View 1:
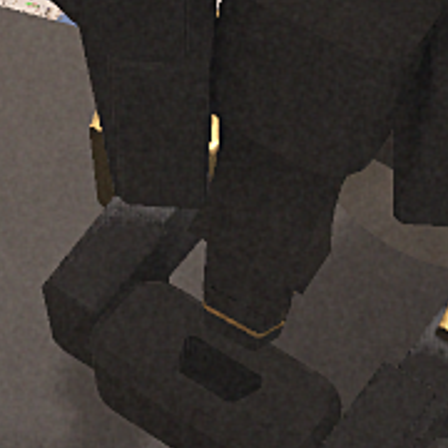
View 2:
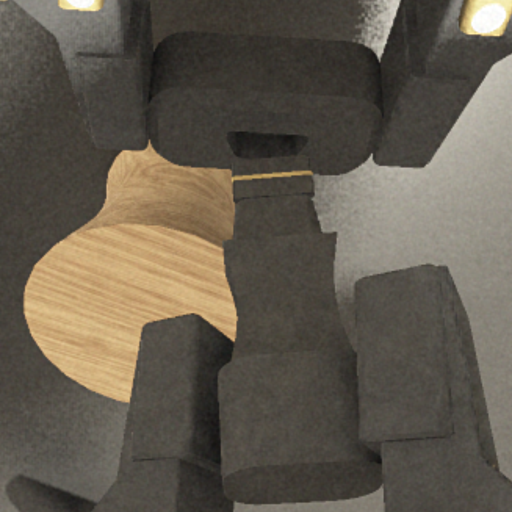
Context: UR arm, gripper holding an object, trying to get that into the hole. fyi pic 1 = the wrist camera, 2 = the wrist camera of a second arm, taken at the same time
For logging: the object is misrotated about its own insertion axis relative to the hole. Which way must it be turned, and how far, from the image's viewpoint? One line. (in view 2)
clockwise 6 degrees
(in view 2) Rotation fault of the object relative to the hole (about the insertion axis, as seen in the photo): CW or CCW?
CCW
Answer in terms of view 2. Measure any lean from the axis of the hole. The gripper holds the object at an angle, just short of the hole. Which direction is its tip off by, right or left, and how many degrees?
Left, 5 degrees
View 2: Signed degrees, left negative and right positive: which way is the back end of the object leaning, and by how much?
+5°
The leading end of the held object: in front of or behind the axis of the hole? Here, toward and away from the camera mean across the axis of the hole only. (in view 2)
In front
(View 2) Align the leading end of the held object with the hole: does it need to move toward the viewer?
No
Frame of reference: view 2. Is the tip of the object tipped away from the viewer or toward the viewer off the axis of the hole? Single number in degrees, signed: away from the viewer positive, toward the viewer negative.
7
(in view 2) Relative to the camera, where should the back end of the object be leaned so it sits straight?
Away from the camera
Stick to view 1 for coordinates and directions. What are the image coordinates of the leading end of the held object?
(234, 326)
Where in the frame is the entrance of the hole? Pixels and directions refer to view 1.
(215, 371)
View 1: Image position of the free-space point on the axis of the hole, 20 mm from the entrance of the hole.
(219, 301)
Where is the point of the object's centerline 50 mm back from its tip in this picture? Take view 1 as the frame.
(312, 65)
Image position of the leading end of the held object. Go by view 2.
(269, 169)
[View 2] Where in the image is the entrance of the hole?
(266, 146)
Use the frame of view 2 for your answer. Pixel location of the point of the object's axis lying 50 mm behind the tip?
(296, 414)
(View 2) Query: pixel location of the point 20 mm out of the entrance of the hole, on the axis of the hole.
(263, 233)
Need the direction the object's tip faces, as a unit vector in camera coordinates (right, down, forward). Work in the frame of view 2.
[-0.03, -0.88, 0.47]
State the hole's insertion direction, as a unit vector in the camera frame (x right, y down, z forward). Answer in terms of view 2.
[0.05, -0.93, 0.35]
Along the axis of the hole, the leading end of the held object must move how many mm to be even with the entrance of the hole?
8.7 mm
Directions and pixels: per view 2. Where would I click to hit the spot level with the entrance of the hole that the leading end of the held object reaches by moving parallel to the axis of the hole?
(270, 131)
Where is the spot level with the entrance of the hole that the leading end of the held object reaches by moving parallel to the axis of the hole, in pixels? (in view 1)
(232, 355)
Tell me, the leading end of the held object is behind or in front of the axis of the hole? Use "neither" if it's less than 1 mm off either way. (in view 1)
Behind
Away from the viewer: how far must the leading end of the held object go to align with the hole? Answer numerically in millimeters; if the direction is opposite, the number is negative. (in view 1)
-3.3
